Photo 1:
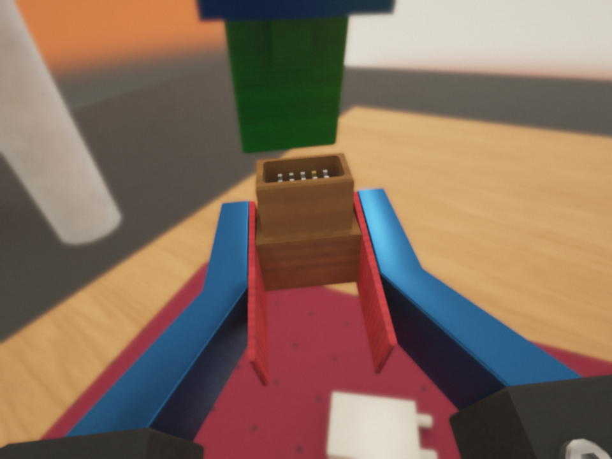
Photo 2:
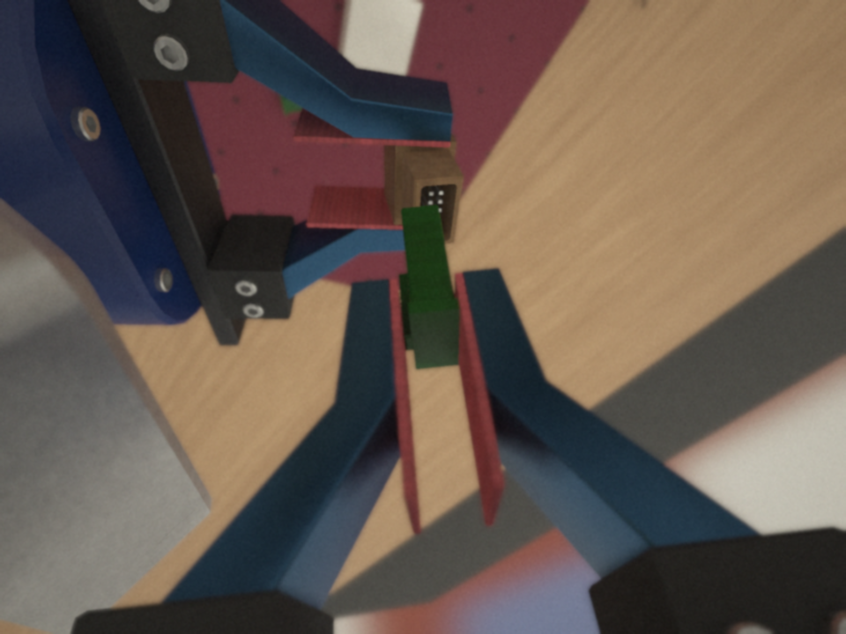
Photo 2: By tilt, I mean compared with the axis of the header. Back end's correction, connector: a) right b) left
a
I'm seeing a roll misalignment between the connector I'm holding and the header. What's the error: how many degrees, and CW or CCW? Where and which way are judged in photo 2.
7° CCW
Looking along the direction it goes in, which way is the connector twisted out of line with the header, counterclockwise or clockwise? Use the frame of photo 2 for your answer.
It's twisted 7° counterclockwise out of line.
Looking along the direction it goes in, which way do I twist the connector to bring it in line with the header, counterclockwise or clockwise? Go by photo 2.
Twist it 7° clockwise.
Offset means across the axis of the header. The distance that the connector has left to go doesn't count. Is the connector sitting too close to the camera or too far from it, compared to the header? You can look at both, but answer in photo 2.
Too close
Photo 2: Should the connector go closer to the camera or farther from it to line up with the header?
Farther
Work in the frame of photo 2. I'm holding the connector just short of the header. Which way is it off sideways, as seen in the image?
Left.
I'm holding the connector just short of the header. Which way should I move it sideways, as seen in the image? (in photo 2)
Right.
